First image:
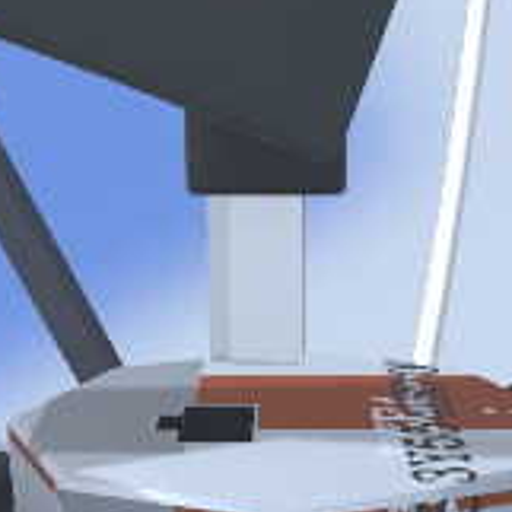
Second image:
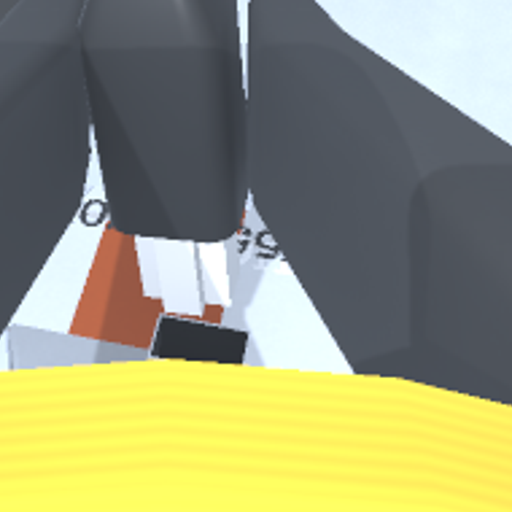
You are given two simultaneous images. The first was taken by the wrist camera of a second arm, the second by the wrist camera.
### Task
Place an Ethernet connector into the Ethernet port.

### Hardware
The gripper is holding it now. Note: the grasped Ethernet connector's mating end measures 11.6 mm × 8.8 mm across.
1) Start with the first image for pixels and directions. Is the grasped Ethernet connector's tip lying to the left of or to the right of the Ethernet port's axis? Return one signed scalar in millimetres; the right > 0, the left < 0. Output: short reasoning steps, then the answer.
Tip at (269, 358), Ethernet port at (216, 423)
Gap along the axis ≈ 5.8 mm
Pushed straight in, it lands at (269, 416)
Its miss has a component of 53.1 px to the right
Scale that way ≈ 10.45 px/mm
Offset = 53.1 / 10.45 = 5.1 mm
=> 5.1
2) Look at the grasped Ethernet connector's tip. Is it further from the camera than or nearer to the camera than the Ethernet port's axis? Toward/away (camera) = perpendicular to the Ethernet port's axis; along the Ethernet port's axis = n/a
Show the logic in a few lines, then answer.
The first image: tip at (269, 358), Ethernet port at (216, 423)
The second image: tip at (193, 284), Ethernet port at (200, 344)
Let g be the gap along the axis, d the offset away from the first image's camera, and s the offset to the right in the first image
s ≈ 5.1 mm
In the first image it looks 6.1 mm out along the axis: 0.96 g + 0.28 d - 0.01 s = 6.1
In the second image it looks -1.6 mm across the axis (right is positive): -1.0 d + 0.09 s = -1.6
Solving: g = 5.8 mm, d = 2.1 mm
=> Further
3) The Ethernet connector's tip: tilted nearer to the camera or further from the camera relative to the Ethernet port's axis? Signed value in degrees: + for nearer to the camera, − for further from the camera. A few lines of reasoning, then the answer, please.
If it were straight, the Ethernet connector would be seen about 76° from end-on
It's seen about 84° from end-on
Its rear end leans 84 - 76 = 8° further from the camera, so its tip points nearer to the camera
=> 8
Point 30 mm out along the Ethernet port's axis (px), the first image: (210, 93)
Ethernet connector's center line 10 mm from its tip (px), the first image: (269, 250)
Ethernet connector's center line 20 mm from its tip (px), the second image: (178, 172)
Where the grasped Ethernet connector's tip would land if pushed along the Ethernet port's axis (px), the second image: (190, 312)
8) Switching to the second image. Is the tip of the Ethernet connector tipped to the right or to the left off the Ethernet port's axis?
Right
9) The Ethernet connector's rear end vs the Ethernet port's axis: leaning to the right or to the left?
Left
